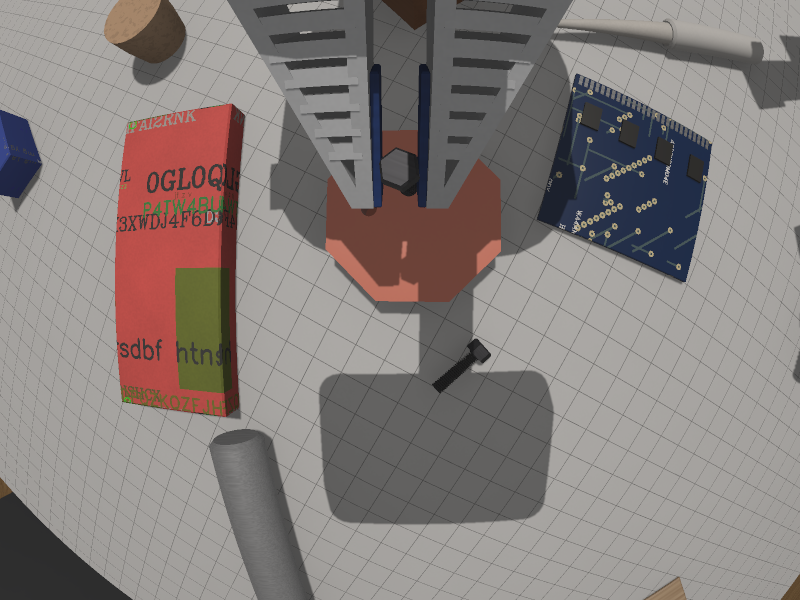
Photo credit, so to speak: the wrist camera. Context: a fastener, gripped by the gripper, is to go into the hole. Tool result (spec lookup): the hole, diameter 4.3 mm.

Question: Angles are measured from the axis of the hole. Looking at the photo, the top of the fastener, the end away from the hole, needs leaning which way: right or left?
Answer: right

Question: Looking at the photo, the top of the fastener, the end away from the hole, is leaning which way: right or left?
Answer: left

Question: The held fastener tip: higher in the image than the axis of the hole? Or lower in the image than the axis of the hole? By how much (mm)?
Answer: 0.3 mm lower

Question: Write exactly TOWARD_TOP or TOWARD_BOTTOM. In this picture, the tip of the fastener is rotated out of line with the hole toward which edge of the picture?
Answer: TOWARD_TOP

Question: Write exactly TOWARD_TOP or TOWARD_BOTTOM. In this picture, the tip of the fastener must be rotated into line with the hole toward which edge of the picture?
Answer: TOWARD_BOTTOM

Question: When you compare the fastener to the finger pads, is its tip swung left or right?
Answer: right
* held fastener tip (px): (408, 187)
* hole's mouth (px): (368, 208)
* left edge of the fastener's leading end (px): (399, 187)
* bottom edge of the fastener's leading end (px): (408, 196)
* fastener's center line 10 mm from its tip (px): (403, 177)
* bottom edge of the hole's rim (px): (368, 216)
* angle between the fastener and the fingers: 54°
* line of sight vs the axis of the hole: 12°
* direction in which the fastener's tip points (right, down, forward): [0.11, -0.09, 0.99]

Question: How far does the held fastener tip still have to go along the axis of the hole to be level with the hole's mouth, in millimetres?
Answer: Can't tell exactly from nearly end-on: about 17 to 29 mm. A look from the side would help.
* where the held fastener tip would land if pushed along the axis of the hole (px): (412, 208)
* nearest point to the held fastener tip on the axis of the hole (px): (352, 187)
